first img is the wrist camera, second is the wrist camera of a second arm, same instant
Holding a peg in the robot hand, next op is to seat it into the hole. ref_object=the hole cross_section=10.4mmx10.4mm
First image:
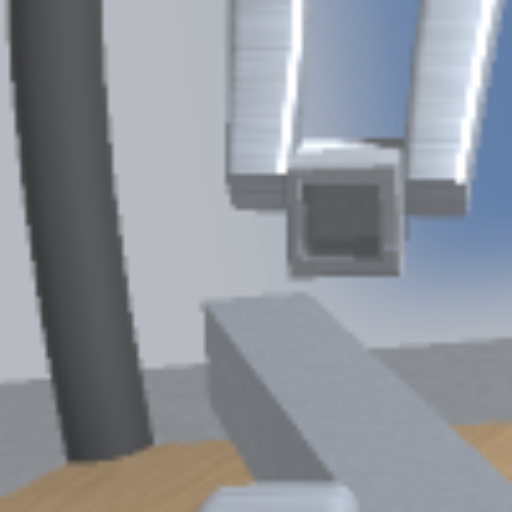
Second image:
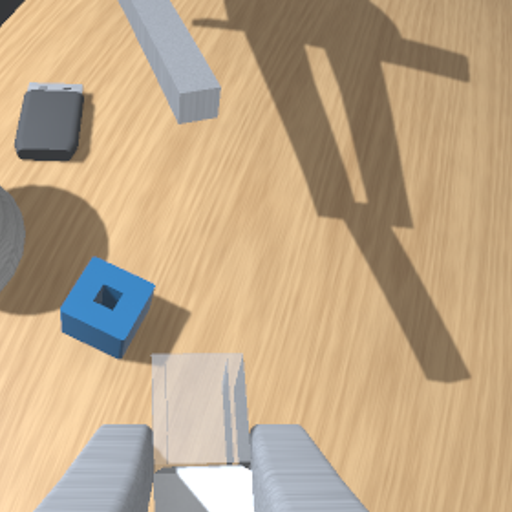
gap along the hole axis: 70.6 mm
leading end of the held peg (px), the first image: (257, 347)
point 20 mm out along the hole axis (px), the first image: (332, 248)
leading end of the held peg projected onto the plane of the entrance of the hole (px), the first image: (314, 225)
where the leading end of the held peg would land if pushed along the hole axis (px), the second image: (216, 371)
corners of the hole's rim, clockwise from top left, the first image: (302, 185), (379, 183), (382, 259), (305, 261)
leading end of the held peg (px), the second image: (199, 105)
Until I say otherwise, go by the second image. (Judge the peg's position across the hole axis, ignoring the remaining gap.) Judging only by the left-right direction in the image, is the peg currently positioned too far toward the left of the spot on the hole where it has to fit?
No
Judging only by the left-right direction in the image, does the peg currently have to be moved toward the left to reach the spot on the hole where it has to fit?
Yes
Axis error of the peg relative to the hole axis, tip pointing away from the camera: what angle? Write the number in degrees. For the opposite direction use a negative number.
1.8
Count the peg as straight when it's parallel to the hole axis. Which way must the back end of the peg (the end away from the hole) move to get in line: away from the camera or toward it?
Away from the camera
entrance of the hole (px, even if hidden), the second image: (195, 371)
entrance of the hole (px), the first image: (342, 222)
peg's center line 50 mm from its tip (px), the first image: (379, 501)
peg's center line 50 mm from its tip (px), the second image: (144, 3)
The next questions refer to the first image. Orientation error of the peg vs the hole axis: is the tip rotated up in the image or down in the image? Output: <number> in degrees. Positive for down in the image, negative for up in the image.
0.7
